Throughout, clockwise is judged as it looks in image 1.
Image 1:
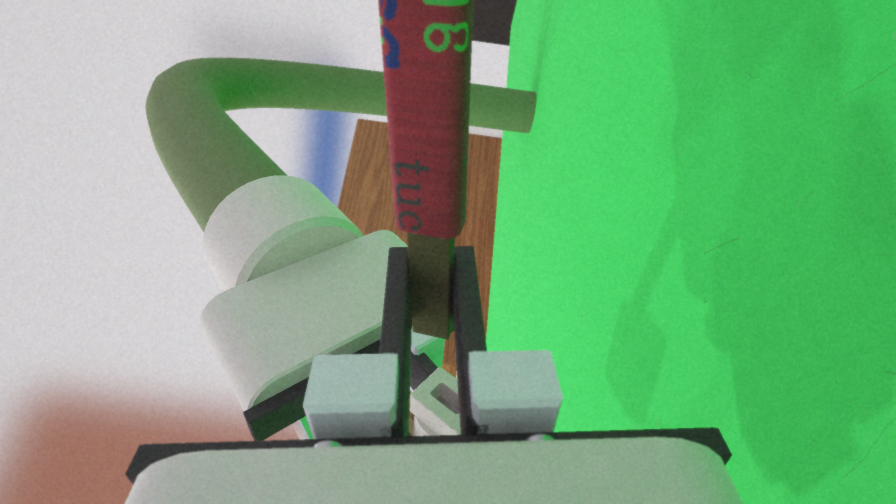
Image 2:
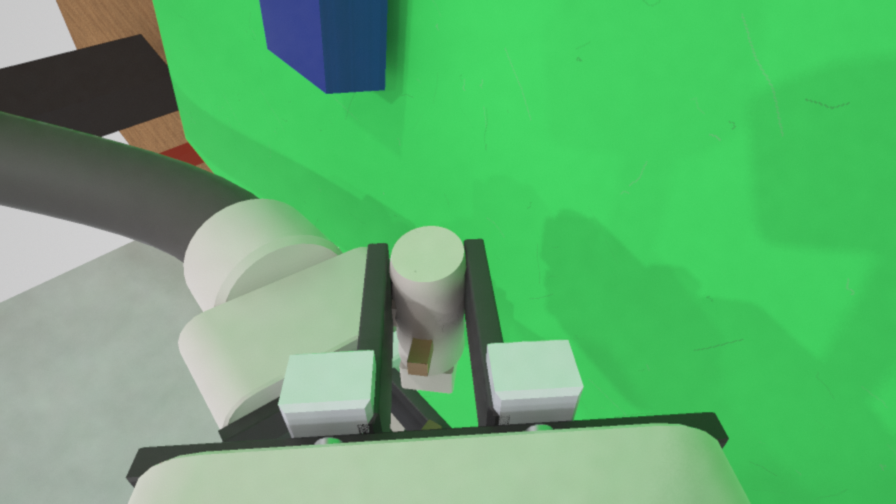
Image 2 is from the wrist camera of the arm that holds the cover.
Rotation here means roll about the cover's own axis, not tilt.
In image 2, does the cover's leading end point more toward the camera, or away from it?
away
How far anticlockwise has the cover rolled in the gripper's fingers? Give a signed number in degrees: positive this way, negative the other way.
+12
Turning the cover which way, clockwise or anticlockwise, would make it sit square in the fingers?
clockwise
